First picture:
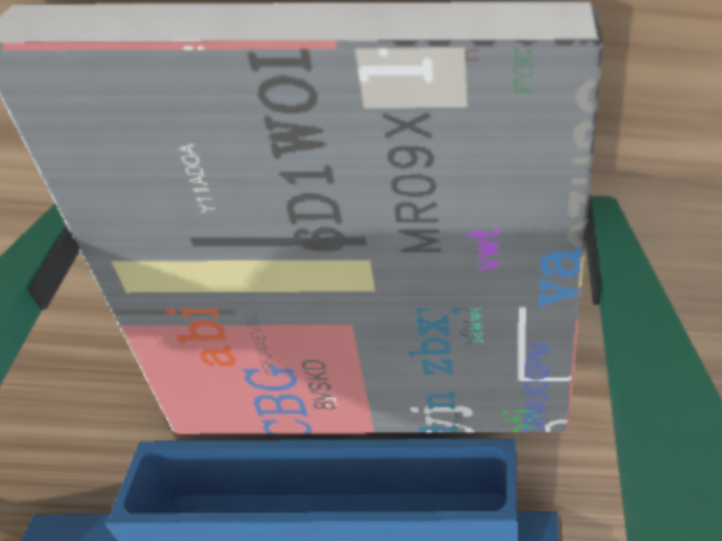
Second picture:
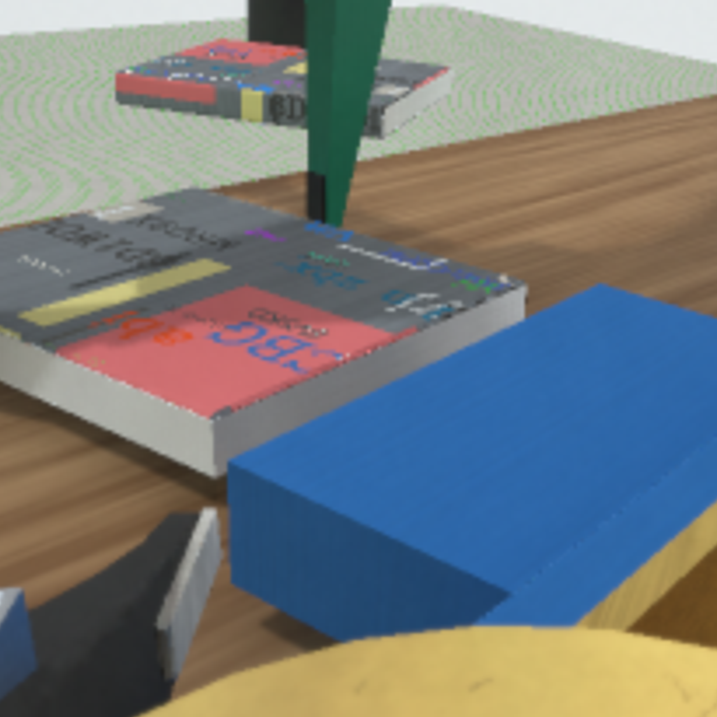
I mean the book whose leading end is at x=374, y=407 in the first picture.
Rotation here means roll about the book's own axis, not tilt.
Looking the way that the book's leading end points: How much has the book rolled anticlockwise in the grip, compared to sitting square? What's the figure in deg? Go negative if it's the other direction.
0
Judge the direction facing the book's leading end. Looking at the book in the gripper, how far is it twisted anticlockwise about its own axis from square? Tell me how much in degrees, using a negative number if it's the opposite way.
0
